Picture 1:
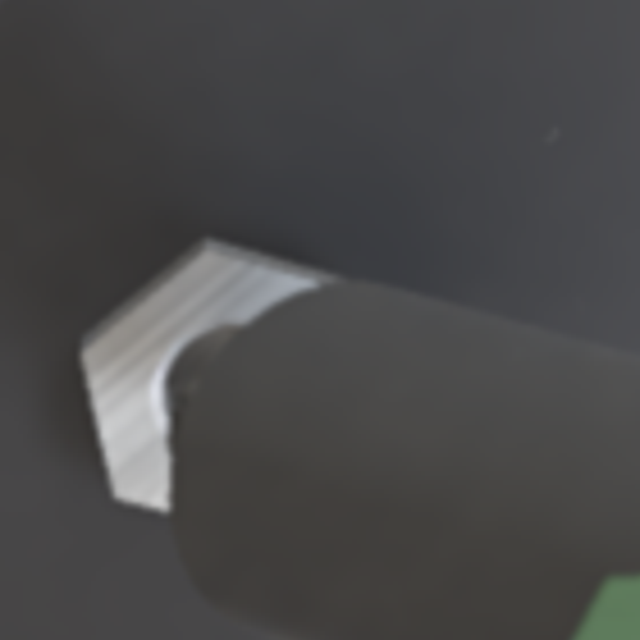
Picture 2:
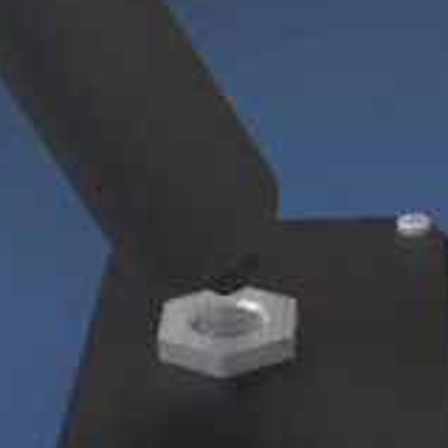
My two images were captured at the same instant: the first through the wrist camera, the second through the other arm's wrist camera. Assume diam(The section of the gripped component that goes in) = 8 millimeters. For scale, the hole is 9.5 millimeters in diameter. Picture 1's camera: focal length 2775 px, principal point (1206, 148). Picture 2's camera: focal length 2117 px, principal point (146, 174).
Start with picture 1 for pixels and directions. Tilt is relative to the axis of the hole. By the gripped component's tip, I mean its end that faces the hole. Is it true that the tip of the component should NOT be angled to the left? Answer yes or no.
yes
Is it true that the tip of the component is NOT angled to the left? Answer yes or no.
no
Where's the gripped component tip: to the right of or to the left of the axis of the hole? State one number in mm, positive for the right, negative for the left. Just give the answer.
-1.5
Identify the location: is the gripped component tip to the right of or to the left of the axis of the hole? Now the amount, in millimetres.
Left, 1.5 mm
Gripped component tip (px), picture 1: (217, 425)
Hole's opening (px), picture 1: (238, 395)
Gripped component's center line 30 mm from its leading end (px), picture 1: (516, 517)
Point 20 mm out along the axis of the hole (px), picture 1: (254, 491)
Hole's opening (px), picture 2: (227, 318)
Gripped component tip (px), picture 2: (232, 272)
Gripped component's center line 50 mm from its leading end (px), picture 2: (71, 22)
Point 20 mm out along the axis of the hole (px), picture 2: (218, 180)
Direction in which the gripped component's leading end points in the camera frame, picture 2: [0.40, 0.61, 0.69]
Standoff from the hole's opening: 6.1 mm
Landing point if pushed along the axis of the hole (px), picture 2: (235, 313)
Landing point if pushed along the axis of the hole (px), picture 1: (213, 398)
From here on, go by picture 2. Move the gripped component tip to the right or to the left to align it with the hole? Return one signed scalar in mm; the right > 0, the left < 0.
-1.0
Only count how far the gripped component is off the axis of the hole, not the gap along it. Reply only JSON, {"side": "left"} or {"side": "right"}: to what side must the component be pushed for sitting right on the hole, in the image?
{"side": "left"}
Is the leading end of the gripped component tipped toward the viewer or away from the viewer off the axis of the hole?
Away
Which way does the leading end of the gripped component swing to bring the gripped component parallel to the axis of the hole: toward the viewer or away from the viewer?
Toward
